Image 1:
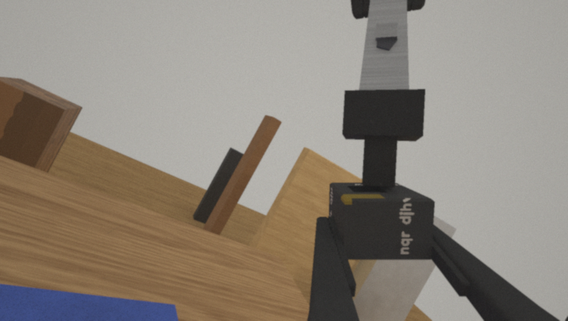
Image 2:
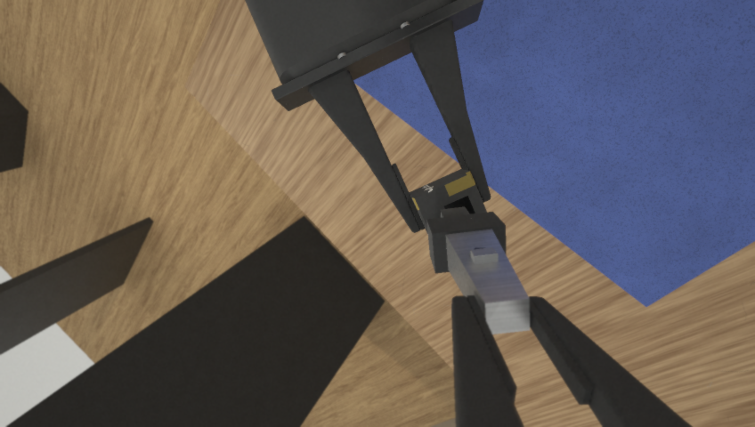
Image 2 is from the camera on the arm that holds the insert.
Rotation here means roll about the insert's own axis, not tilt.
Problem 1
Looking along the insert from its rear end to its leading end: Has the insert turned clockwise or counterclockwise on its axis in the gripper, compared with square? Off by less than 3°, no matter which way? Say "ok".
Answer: counterclockwise

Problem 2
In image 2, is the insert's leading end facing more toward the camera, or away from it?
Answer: away

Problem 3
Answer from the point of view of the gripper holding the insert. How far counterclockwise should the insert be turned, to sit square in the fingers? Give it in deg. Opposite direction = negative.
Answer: -8

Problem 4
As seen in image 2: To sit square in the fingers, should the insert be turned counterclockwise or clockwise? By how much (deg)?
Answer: clockwise, 8°

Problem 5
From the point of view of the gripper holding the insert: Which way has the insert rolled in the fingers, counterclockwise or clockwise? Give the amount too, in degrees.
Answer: counterclockwise, 8°
